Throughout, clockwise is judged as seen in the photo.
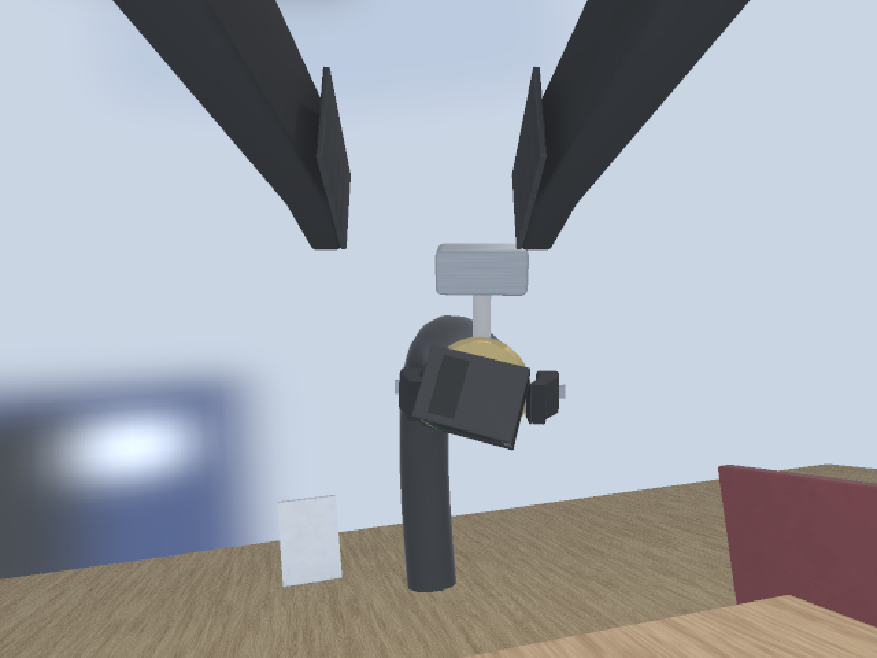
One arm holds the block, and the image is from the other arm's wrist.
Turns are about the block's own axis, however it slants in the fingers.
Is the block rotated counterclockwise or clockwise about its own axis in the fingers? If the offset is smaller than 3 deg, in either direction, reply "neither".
clockwise
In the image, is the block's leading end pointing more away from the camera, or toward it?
toward
